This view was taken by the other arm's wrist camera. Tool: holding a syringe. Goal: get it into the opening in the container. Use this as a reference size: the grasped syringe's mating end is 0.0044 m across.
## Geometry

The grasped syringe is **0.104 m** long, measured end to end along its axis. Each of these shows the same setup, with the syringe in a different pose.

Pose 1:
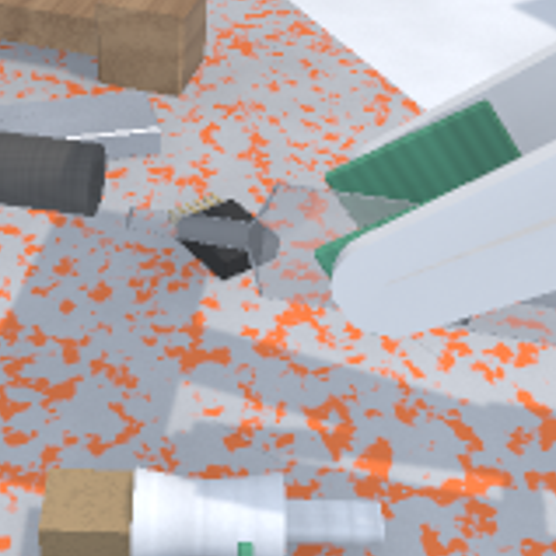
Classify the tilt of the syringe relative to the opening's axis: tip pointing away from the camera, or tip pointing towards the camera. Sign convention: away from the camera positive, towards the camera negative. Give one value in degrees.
2.1

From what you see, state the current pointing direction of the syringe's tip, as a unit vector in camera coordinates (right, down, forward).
[-0.98, -0.14, 0.17]

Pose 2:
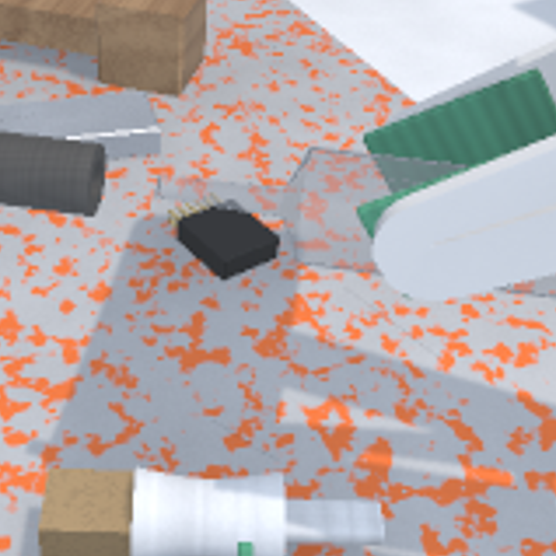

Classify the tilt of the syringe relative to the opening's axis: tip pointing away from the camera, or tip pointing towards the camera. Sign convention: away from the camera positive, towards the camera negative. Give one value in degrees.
0.1

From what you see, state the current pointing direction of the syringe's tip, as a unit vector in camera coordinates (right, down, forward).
[-0.98, -0.12, 0.13]

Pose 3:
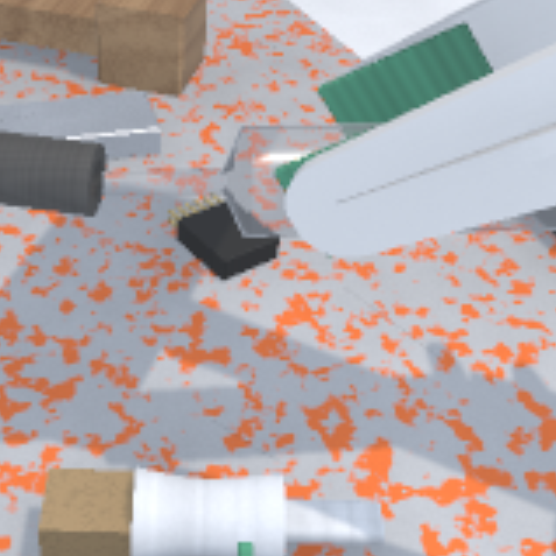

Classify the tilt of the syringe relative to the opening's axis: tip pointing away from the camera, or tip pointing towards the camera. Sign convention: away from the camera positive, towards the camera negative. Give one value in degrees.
-14.6

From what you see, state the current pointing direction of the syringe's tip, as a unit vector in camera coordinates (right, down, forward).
[-0.99, 0.01, -0.13]

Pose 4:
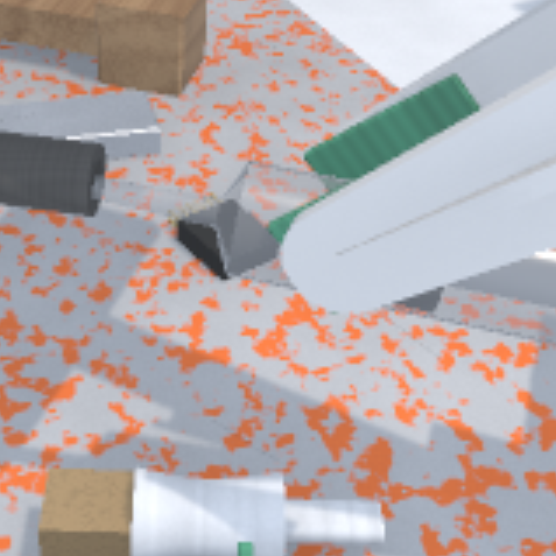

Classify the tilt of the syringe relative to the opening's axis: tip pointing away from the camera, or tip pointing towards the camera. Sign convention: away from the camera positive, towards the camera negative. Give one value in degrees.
-3.8

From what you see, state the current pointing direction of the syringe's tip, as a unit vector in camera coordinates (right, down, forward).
[-0.98, -0.20, 0.07]

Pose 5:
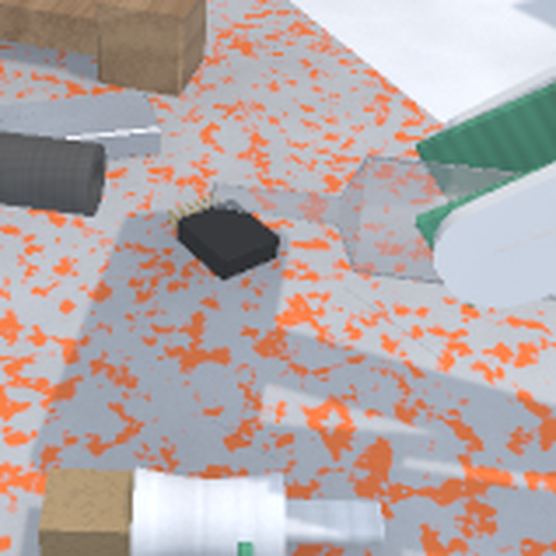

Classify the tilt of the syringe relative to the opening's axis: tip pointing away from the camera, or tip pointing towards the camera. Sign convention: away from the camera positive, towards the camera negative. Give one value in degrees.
0.0

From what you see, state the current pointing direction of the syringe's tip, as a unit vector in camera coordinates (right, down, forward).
[-0.98, -0.12, 0.13]

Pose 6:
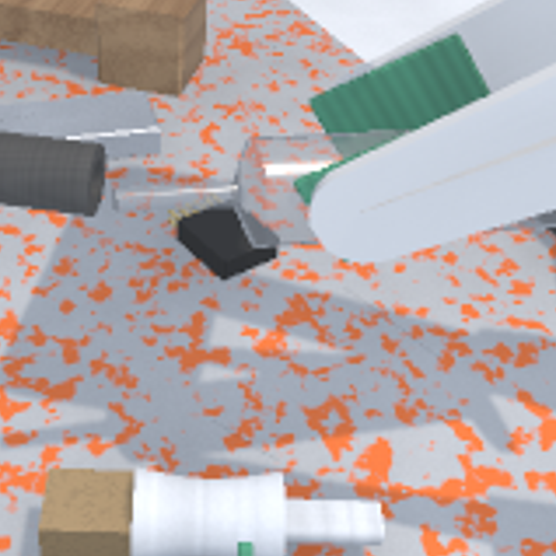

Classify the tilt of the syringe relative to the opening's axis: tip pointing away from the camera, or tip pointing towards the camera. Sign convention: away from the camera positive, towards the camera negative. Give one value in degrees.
-19.1

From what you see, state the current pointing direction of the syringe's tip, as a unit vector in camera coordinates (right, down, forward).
[-0.98, 0.05, -0.21]

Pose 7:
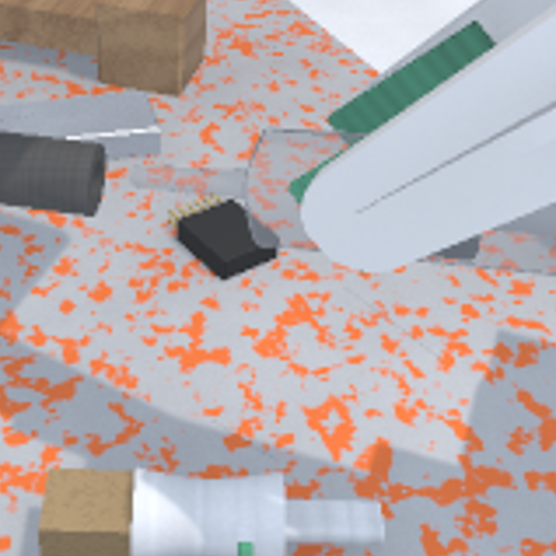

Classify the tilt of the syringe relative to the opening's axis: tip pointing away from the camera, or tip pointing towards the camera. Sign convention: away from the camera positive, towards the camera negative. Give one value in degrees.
16.1

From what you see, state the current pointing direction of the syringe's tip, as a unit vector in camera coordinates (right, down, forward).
[-0.91, -0.06, 0.40]

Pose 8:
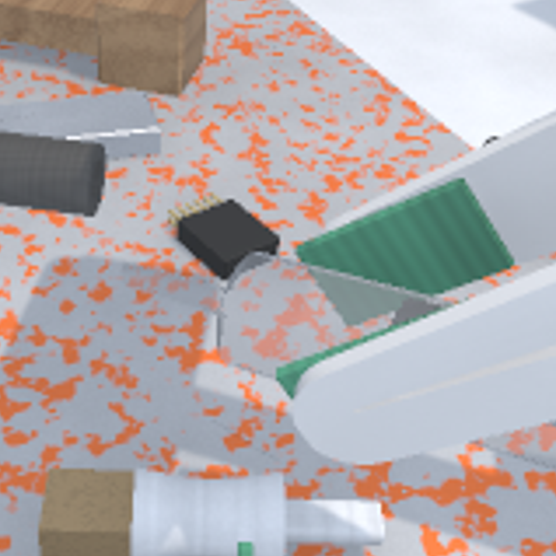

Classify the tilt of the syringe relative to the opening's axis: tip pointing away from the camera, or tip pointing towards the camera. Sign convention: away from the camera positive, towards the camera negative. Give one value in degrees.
21.7

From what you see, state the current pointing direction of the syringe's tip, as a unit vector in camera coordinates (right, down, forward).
[-0.85, -0.18, 0.49]
